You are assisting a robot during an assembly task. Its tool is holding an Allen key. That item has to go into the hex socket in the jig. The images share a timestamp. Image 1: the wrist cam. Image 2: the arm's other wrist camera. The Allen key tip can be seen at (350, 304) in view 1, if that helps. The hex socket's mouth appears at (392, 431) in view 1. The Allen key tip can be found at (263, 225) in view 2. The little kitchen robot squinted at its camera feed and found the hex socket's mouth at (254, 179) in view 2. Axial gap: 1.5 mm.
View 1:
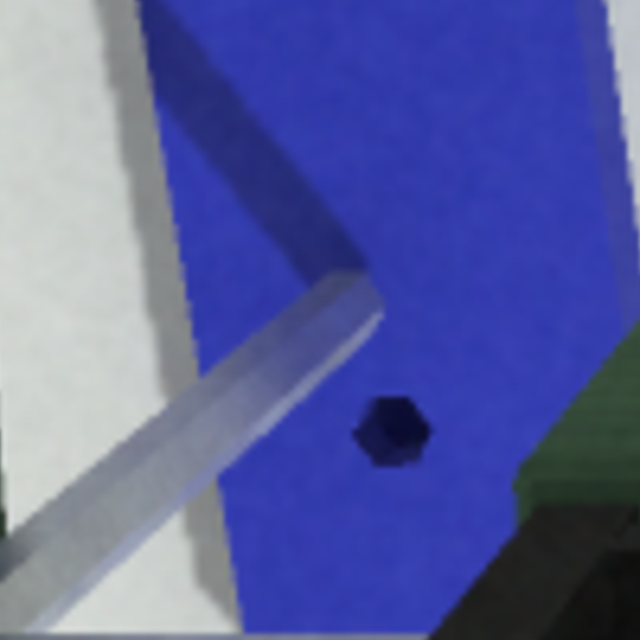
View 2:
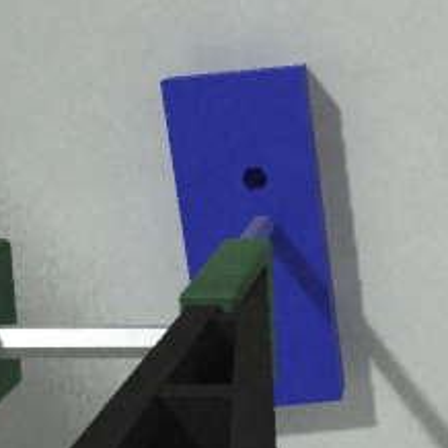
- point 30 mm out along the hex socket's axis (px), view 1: (201, 628)
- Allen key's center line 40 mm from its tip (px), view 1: (60, 553)
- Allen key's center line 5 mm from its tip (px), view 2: (257, 233)
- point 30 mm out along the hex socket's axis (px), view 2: (215, 222)
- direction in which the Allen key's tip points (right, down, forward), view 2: [-0.02, -0.24, 0.97]
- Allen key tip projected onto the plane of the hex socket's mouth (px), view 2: (264, 223)
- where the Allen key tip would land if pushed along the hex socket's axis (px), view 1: (358, 297)
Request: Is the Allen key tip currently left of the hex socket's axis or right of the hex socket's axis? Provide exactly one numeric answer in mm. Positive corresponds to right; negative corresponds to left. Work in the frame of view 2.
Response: 1.0
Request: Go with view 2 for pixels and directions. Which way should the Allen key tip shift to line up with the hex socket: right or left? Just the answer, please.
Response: left
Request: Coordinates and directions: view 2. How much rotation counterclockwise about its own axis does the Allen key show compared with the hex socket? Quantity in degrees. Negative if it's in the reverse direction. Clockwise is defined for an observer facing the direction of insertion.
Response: -5.6
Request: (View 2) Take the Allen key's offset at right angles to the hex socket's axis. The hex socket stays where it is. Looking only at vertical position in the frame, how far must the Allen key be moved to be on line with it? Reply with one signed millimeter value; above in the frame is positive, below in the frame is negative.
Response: +5.8 mm
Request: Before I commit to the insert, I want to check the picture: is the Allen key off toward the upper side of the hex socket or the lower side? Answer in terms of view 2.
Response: It's off toward the lower side in the picture.
